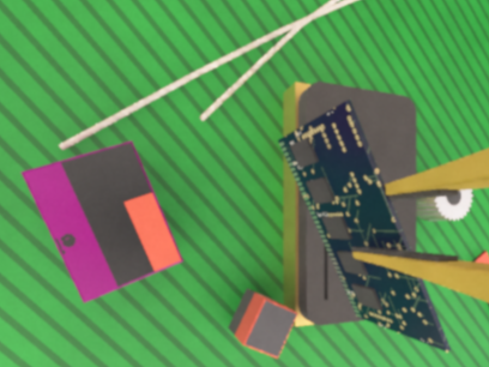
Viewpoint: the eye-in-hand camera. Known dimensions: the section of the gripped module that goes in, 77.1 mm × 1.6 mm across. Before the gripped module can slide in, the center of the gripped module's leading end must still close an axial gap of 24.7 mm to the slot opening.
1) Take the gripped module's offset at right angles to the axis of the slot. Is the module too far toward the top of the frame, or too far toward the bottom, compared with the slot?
Too far toward the bottom
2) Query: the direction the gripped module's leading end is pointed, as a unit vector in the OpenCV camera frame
[-0.43, 0.00, 0.90]
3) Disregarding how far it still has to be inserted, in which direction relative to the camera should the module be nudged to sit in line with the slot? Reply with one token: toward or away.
away
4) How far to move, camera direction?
14.6 mm away from the camera.
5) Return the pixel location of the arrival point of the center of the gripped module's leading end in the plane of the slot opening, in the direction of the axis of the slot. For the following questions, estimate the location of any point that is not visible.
[296, 230]
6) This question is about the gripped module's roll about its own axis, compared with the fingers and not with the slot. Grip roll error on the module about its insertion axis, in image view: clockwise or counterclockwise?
counterclockwise
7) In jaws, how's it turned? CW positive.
-26.6°
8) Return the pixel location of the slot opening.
[325, 216]
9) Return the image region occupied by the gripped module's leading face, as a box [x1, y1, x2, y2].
[279, 142, 358, 313]
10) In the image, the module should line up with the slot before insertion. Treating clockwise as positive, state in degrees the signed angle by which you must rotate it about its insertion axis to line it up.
+26.6°
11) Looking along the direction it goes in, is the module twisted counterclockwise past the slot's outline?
Yes.
